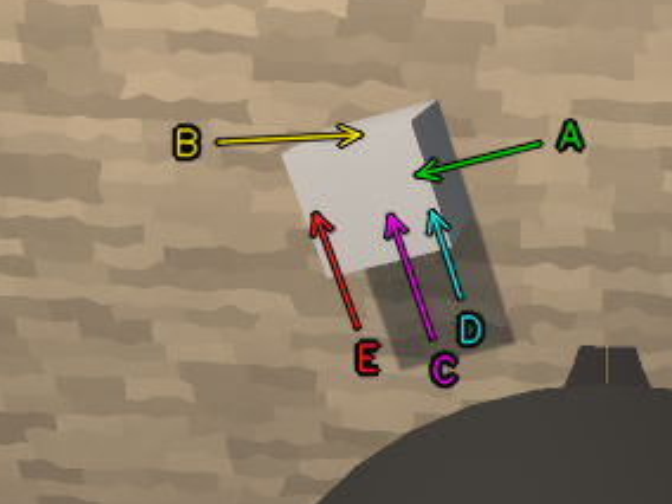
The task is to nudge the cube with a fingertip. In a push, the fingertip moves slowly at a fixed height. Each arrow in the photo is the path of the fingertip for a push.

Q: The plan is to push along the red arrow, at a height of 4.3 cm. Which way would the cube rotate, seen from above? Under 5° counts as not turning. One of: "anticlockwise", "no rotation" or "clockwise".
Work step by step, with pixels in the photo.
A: The push goes from (357, 327) to (315, 214).
In the photo, it goes mostly up.
The center of mass is at (385, 184). Projected to the push's height, it's at (374, 194).
The push's line passes left of the center of mass.
Pushing up, left of the center of mass, turns it clockwise.
Answer: clockwise
